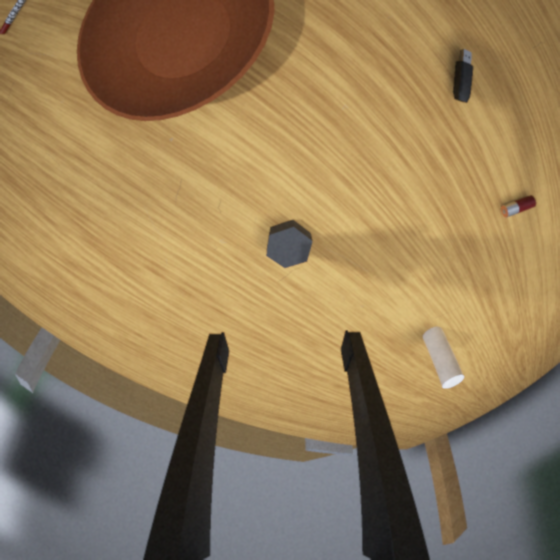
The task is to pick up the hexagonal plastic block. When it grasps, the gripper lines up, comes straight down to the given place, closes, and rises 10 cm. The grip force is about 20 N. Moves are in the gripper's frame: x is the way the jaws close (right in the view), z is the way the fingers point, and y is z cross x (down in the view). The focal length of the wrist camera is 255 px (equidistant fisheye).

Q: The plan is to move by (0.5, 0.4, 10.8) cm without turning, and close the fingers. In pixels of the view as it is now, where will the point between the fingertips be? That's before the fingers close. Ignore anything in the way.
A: (288, 244)

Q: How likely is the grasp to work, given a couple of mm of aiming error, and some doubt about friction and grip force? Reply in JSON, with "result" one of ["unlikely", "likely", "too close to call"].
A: {"result": "likely"}

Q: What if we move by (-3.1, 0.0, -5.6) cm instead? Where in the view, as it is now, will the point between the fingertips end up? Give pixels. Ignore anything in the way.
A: (214, 440)

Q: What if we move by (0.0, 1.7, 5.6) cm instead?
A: (284, 295)

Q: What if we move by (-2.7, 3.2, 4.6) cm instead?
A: (248, 319)

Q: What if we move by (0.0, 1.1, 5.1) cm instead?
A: (284, 293)

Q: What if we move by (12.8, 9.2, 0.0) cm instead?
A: (424, 392)

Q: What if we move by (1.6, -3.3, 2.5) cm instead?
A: (314, 265)

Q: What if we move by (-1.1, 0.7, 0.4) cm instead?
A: (265, 344)
